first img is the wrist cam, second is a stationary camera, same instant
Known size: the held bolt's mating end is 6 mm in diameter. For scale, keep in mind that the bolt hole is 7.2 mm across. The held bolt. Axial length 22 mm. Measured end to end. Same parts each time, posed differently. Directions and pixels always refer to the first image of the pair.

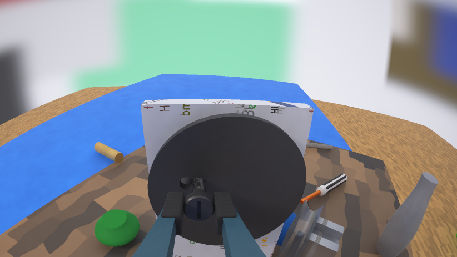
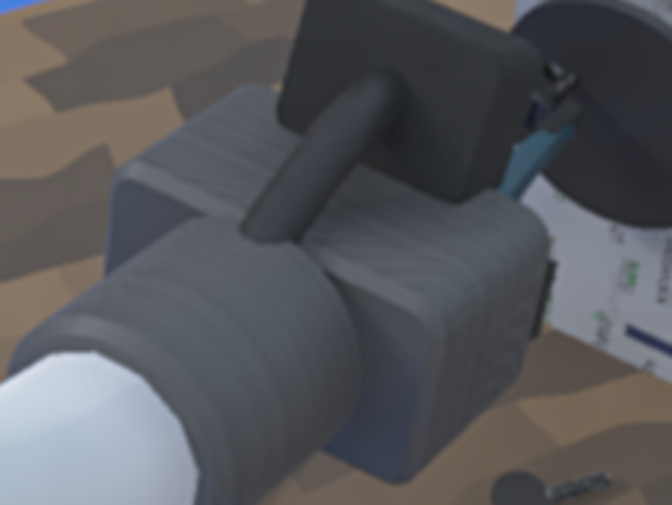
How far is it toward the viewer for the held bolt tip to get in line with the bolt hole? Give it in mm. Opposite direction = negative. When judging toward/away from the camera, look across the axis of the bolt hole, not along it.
-1

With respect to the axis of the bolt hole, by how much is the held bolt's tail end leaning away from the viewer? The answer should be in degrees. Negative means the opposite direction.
-10

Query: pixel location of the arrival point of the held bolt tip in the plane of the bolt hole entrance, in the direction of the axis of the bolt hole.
[198, 182]

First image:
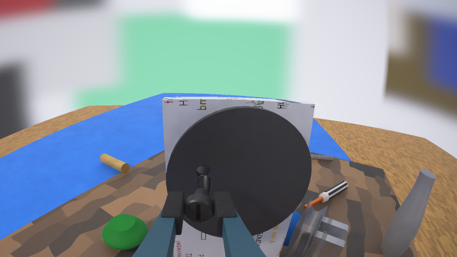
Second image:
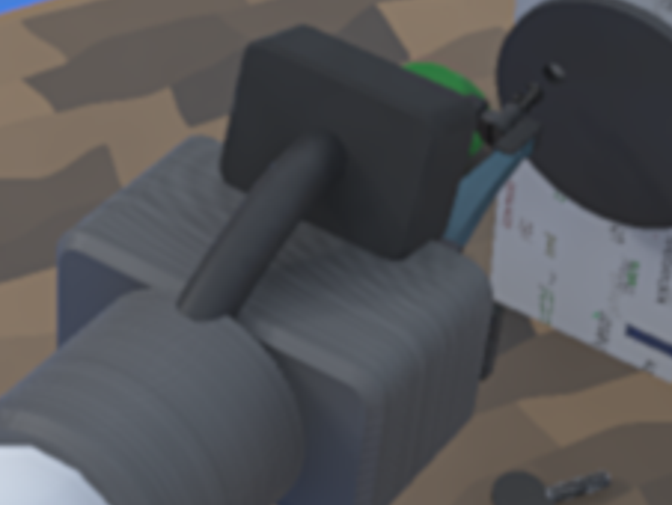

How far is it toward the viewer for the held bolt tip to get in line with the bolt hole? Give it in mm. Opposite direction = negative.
-1

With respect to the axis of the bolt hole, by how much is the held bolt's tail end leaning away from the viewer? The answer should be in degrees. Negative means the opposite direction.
4

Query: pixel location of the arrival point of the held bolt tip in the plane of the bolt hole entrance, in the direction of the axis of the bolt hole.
[203, 169]

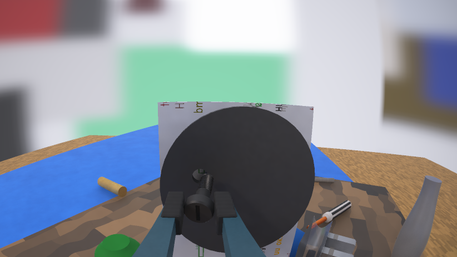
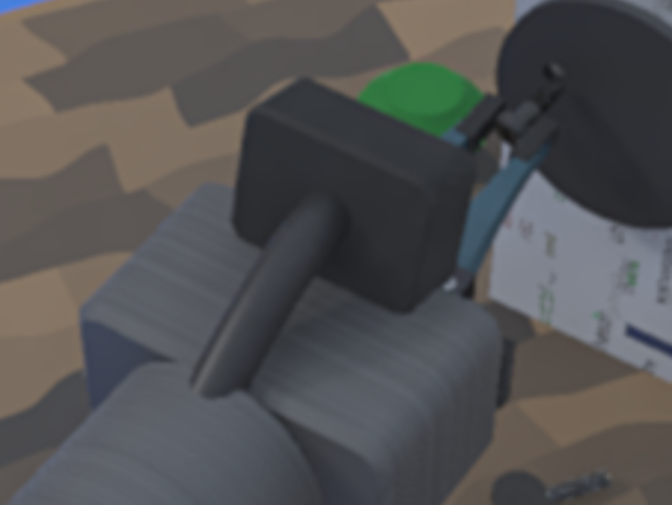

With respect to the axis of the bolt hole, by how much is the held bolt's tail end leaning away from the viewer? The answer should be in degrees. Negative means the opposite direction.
15

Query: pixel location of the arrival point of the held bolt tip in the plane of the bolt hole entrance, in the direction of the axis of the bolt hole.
[207, 176]

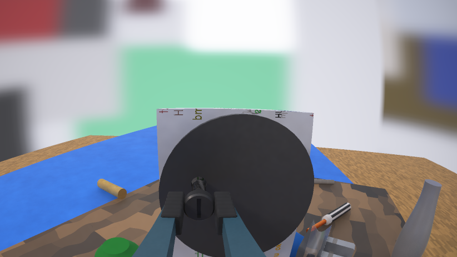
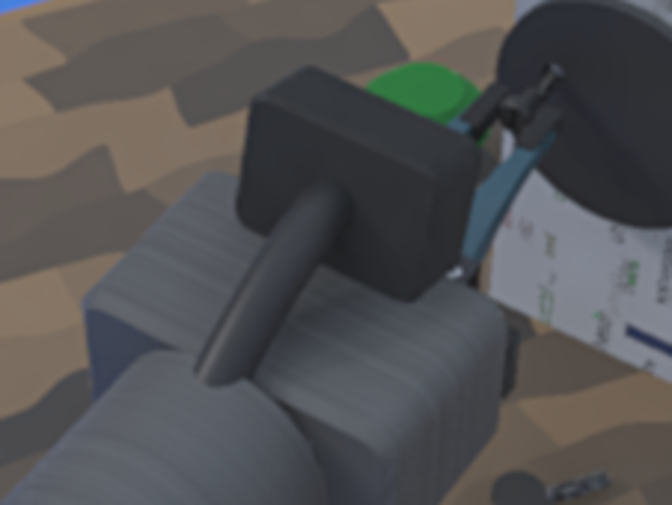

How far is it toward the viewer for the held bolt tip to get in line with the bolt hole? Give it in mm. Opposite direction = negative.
0

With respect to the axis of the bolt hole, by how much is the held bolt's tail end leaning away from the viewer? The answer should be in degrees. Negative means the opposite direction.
0

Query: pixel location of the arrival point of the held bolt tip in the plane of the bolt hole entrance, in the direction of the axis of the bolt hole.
[199, 184]
